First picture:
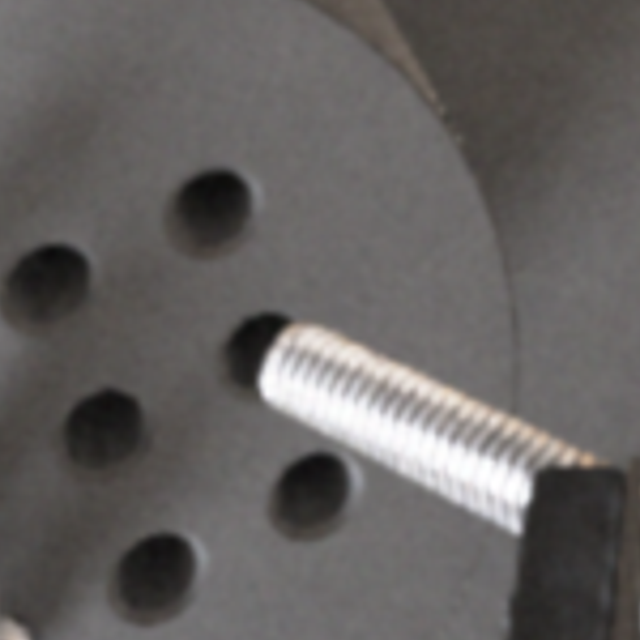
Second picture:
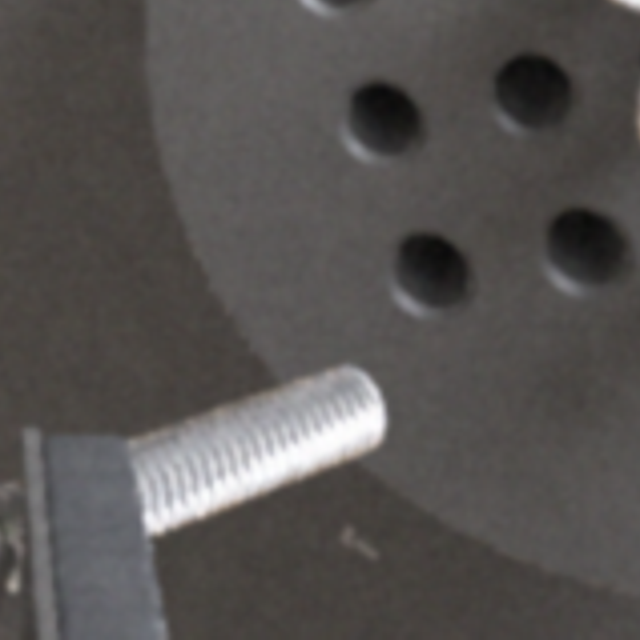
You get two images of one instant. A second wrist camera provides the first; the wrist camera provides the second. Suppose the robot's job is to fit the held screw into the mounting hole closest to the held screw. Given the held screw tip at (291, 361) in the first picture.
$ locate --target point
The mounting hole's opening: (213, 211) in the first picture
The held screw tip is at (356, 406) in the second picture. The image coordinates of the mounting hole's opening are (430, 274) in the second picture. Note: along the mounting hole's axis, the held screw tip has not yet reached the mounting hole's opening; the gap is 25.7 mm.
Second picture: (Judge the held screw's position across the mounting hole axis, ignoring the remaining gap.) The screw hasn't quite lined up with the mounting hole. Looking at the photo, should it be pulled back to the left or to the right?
It should be pulled back to the right.
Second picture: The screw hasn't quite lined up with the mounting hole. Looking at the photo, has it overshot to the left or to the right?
It has overshot to the left.
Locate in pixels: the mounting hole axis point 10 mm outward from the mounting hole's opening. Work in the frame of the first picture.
(226, 266)
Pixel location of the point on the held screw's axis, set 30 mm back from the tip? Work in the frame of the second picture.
(47, 522)
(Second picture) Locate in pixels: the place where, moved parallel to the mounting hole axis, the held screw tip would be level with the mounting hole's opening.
(395, 266)
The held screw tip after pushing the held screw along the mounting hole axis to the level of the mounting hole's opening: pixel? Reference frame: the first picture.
(250, 208)
